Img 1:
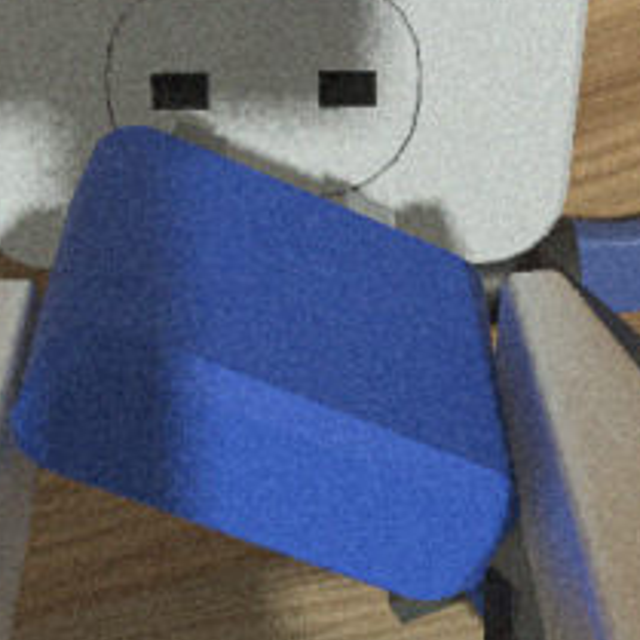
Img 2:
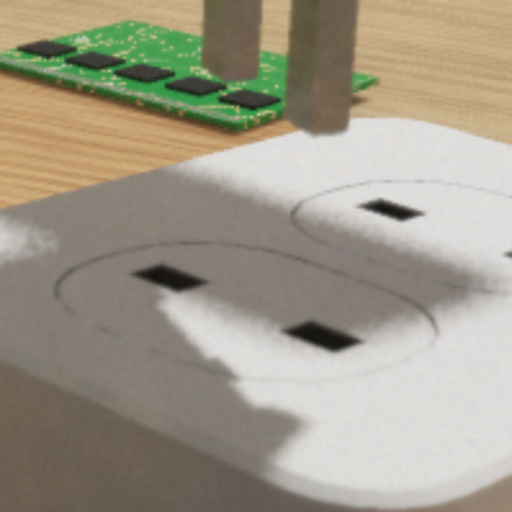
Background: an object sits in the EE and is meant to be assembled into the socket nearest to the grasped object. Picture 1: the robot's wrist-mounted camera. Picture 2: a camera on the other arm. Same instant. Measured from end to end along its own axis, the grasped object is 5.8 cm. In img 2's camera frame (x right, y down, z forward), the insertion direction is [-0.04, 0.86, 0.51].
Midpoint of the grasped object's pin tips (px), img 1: (281, 176)
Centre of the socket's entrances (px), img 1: (264, 90)
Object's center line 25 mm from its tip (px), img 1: (277, 289)
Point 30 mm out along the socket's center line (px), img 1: (265, 202)
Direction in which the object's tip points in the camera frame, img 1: [0.01, -0.57, 0.82]
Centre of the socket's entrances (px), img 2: (243, 306)
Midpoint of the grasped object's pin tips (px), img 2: (270, 101)
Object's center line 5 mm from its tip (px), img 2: (273, 50)
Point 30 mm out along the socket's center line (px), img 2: (267, 18)
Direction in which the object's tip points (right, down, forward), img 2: [-0.02, 0.87, 0.49]
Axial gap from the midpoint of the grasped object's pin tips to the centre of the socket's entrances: 22.4 mm
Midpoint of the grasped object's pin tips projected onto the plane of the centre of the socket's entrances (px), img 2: (252, 313)
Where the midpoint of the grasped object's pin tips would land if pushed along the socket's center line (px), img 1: (278, 95)
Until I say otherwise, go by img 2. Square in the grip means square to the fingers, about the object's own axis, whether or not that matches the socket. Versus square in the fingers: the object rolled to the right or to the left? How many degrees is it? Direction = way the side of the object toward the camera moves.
25.5 degrees left
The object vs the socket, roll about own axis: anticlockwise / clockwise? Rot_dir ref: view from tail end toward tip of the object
Clockwise
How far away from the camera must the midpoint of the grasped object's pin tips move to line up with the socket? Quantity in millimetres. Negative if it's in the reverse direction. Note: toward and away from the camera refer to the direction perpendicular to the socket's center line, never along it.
1.9
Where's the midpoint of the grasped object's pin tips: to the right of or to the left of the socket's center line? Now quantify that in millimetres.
1.0 mm right
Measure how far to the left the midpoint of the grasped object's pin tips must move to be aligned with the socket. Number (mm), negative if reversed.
1.0
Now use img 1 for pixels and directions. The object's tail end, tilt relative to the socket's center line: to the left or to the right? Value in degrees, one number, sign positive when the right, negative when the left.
-1.8
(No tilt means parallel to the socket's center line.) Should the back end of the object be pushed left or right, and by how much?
Right, 1.8°
